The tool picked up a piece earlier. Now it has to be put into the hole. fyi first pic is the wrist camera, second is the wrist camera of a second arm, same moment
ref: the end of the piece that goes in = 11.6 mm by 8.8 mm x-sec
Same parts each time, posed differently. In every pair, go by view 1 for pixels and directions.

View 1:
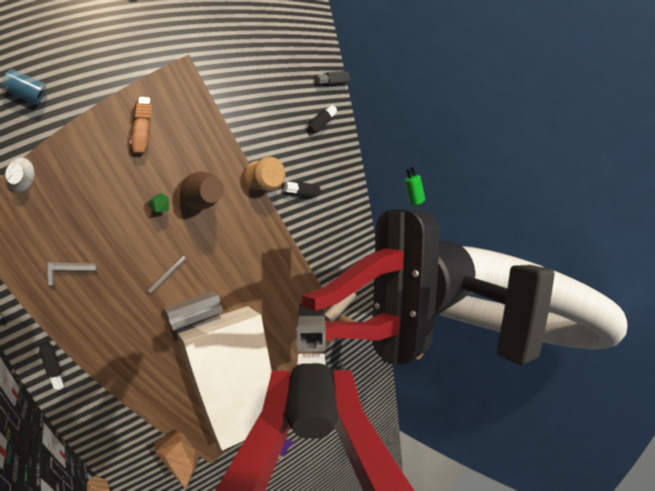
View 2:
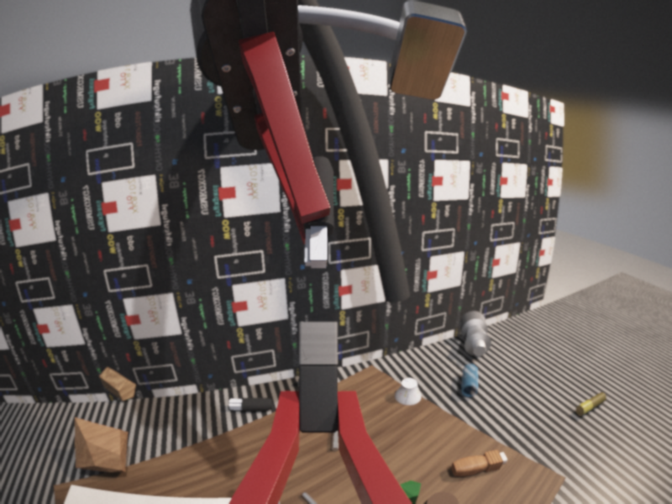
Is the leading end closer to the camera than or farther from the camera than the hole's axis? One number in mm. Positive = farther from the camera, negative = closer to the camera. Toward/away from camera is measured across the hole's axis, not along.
0.0

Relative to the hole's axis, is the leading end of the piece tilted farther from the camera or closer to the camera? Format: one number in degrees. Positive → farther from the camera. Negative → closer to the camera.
0

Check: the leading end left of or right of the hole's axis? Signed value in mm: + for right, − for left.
0.0

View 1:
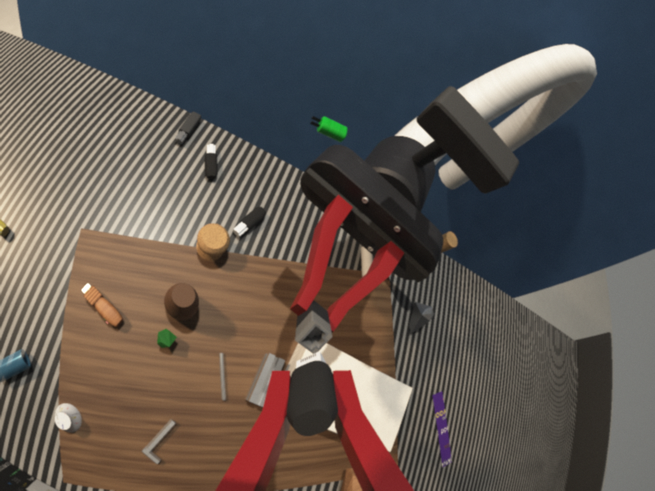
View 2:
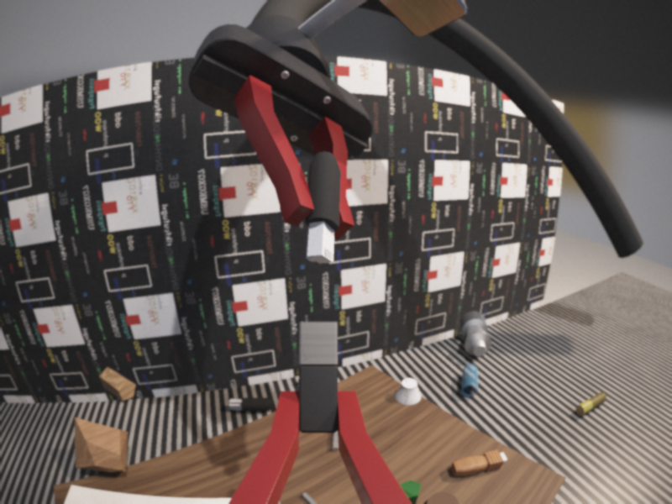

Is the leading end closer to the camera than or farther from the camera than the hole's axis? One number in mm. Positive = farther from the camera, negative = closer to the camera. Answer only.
+0.3

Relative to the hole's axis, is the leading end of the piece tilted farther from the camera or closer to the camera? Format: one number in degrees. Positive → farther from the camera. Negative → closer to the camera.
+4

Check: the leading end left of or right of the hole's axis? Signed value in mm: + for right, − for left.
-1.4
